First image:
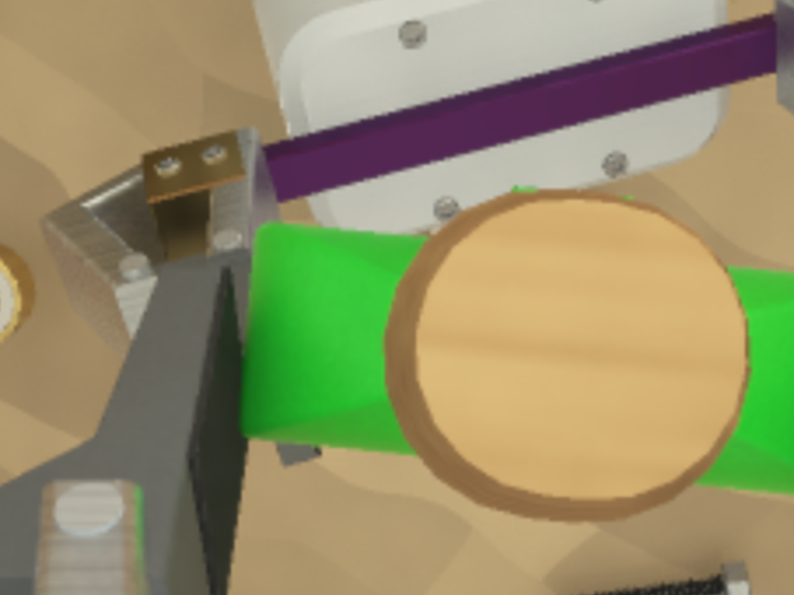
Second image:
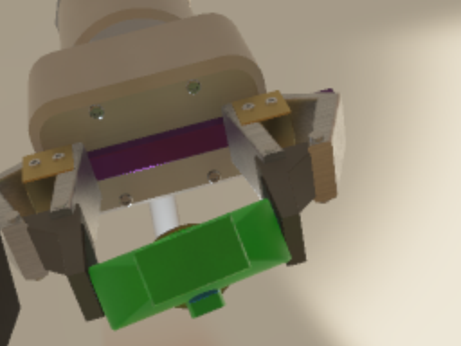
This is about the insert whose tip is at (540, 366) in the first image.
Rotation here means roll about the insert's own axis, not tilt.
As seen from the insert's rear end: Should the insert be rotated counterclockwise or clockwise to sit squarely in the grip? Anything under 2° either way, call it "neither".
Counterclockwise
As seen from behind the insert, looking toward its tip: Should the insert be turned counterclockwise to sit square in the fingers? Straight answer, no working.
Yes
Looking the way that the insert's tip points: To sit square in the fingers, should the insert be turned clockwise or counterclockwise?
Counterclockwise
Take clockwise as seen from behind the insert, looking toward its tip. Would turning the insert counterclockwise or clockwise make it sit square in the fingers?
Counterclockwise
